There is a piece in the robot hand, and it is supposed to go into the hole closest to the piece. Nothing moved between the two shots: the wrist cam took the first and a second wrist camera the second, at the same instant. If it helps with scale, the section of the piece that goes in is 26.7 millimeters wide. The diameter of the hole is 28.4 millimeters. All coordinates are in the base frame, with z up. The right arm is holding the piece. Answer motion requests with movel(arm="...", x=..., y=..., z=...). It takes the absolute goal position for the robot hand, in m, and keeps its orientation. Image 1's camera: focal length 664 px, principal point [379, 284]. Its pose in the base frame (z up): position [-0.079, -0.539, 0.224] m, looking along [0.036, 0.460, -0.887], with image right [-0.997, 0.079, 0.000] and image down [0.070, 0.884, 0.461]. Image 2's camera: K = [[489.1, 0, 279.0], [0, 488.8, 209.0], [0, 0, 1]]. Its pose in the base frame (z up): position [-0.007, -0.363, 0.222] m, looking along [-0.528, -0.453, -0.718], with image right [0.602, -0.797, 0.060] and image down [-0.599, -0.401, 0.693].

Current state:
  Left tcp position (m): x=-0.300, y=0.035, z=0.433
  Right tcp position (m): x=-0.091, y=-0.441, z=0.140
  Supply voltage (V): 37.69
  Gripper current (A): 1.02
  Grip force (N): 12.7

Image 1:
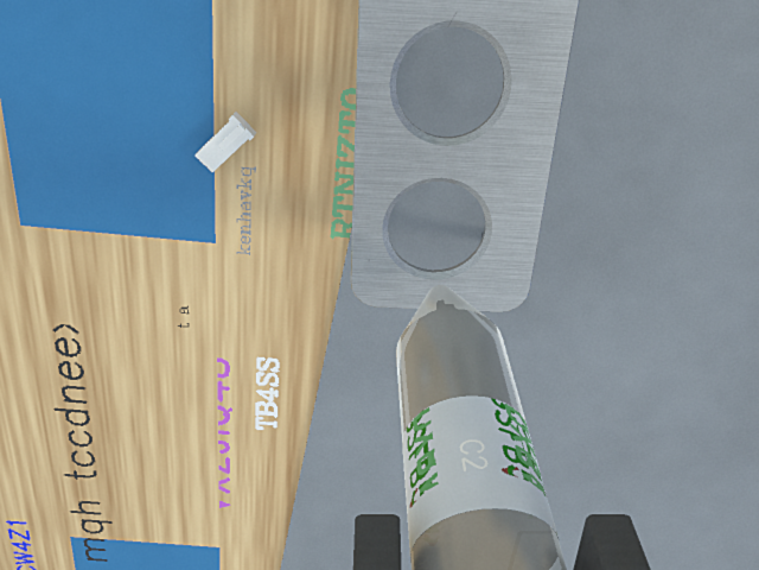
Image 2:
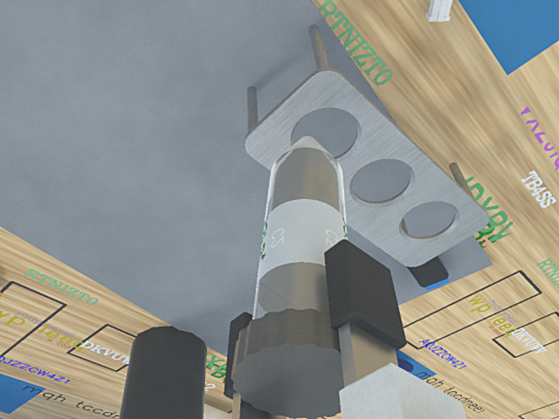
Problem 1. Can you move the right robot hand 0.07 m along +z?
movel(arm="right", x=-0.091, y=-0.441, z=0.210)
